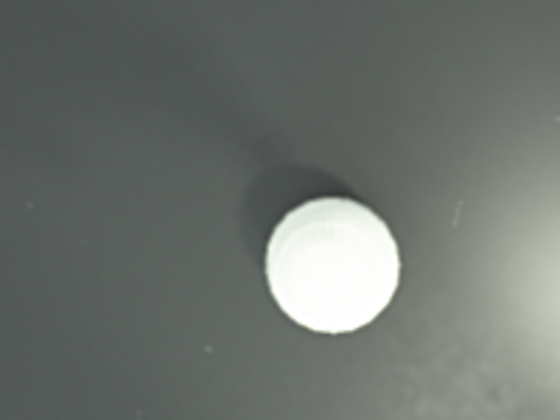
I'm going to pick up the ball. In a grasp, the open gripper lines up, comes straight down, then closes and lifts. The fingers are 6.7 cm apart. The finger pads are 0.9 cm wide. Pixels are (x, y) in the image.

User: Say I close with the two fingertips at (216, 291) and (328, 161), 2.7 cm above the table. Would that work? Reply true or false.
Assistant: false
